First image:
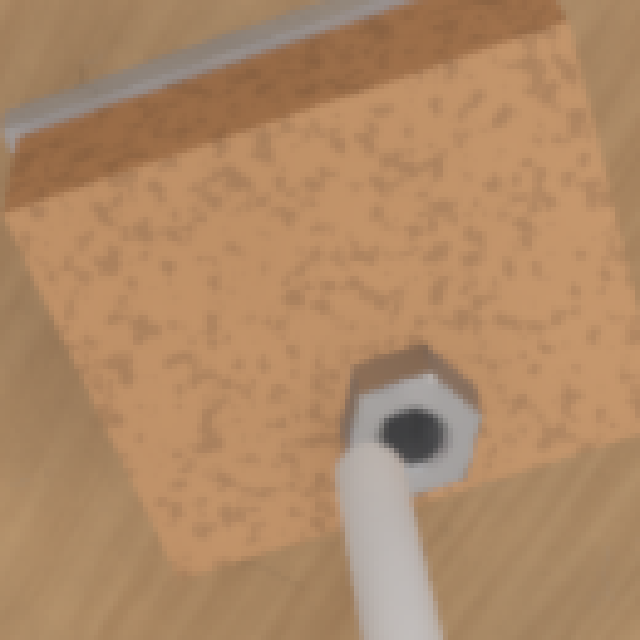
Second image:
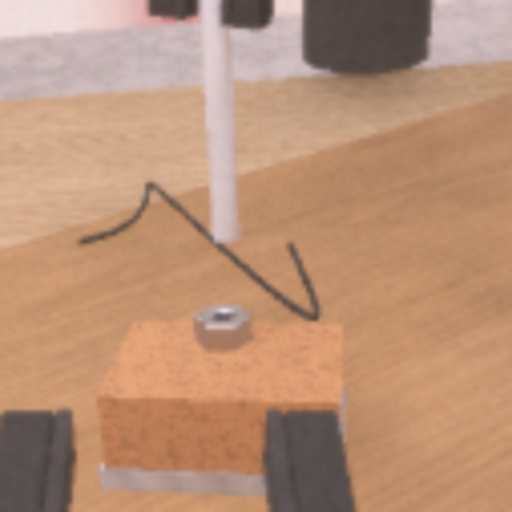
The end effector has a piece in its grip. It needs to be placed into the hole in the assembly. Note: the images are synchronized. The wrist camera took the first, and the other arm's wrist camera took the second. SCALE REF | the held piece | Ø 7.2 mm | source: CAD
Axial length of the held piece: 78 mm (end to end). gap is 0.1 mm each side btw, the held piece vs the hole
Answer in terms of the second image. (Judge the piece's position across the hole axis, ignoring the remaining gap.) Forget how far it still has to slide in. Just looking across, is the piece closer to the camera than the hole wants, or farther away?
closer
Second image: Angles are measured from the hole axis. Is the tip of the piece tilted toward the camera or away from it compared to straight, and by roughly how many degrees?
Toward the camera, 2°
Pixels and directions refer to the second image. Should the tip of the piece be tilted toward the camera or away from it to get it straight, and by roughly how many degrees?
Away from the camera, 2°
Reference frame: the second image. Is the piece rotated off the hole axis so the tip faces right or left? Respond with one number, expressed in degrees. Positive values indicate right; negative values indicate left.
1
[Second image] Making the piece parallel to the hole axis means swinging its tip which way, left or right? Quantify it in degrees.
Left, 1°
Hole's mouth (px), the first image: (413, 440)
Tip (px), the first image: (369, 473)
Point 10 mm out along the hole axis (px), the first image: (421, 483)
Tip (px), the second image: (226, 238)
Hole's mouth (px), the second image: (223, 314)
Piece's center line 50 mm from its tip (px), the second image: (216, 40)
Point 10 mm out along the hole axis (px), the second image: (221, 282)
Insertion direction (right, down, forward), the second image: [0.06, 0.88, 0.47]
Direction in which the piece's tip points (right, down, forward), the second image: [0.07, 0.89, 0.45]
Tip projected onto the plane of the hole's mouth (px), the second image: (229, 334)
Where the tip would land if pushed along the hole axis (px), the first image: (349, 348)
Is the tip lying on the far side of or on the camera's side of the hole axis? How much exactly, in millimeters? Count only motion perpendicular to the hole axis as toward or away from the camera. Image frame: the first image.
Camera's side, 13.2 mm
